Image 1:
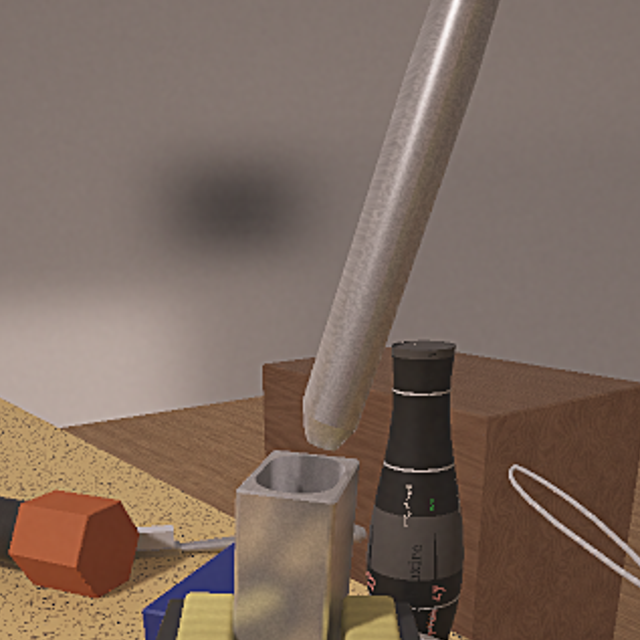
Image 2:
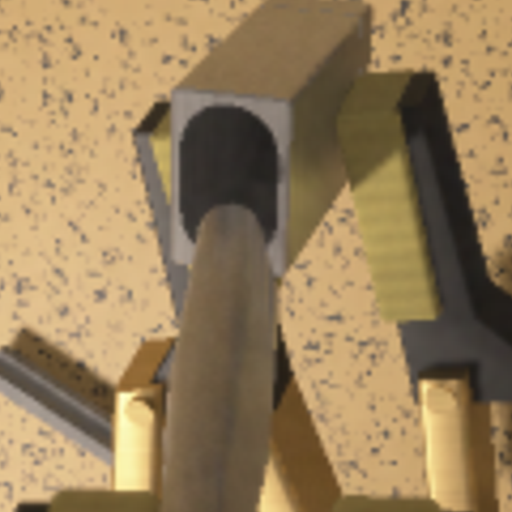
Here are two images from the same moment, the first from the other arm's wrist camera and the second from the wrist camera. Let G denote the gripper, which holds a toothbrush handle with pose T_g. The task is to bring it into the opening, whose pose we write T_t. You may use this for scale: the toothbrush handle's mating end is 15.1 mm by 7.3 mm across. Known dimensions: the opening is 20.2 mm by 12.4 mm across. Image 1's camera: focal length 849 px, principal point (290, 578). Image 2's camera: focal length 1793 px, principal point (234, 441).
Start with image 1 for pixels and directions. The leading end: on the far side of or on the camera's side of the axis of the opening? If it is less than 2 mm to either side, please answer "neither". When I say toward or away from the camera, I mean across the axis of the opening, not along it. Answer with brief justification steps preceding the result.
Image 1: leading end at (320, 440), opening at (301, 473)
Image 2: leading end at (240, 254), opening at (228, 185)
Let g be the gap along the axis, d the offset away from image 1's camera, and s the offset to the right in image 1
s ≈ 2.5 mm
In image 1 it looks 4.8 mm out along the axis: 0.96 g + 0.3 d = 4.8
In image 2 it looks 5.3 mm out along the axis: 0.45 g - 0.61 d - 0.65 s = 5.3
Solving: g = 6.9 mm, d = -6.2 mm
=> Camera's side

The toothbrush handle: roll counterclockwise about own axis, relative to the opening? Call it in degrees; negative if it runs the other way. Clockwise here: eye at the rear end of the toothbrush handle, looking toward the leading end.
+17

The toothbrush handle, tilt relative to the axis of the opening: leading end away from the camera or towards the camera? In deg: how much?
Towards, 2°

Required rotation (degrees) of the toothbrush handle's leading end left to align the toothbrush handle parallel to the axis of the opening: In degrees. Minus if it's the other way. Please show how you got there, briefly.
Leading end at (320, 440)
50 mm back along its center line: (445, 58)
If it were straight, that would be at (345, 36)
The difference has a component of 102.7 px right
At about 8.21 px/mm, that's 102.7 / 8.21 = 12.5 mm
Its rear end leans asin(12.5 / 50) = 14° that way, so its leading end points left
=> -14
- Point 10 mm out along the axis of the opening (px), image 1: (304, 409)
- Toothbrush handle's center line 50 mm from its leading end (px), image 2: (217, 430)
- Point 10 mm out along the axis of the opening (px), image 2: (203, 215)
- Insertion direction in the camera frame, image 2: [0.29, -0.47, 0.84]
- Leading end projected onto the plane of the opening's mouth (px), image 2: (257, 232)
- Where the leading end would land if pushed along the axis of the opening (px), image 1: (317, 486)
